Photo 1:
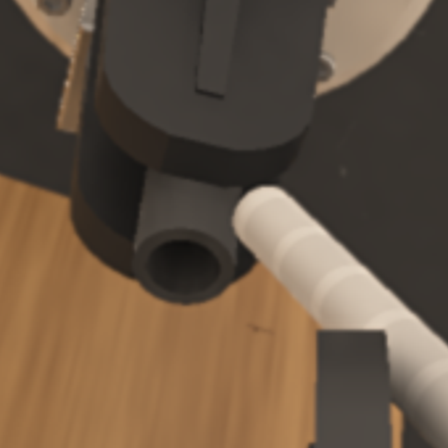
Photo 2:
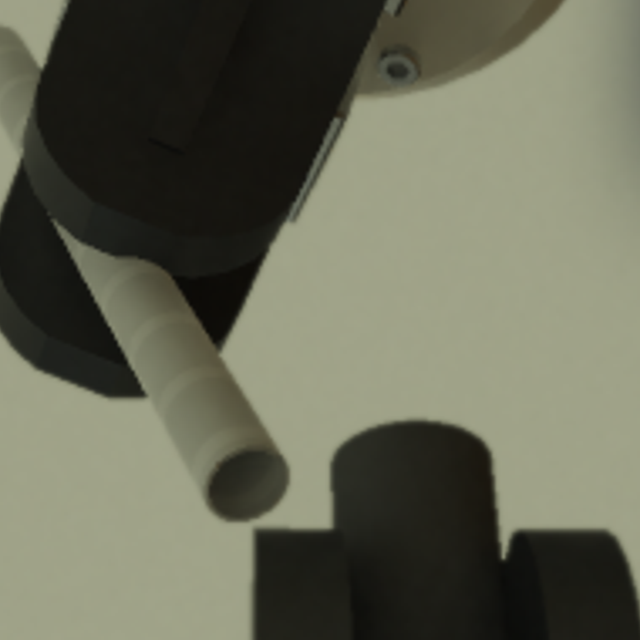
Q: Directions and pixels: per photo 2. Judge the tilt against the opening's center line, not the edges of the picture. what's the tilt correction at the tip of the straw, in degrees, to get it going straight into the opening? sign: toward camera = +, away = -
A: -21°
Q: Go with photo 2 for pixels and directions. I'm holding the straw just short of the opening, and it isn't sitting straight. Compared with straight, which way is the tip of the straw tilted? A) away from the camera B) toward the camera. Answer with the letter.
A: B
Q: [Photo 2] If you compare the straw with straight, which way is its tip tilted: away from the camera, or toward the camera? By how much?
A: Toward the camera, 21 degrees
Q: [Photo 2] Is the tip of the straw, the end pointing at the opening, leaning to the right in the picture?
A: Yes
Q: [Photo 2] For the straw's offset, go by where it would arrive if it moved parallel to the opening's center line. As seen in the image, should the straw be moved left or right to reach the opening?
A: Right
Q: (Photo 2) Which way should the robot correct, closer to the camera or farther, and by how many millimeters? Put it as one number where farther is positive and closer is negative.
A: -4.8 mm
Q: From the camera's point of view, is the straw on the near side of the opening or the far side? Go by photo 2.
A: The far side.
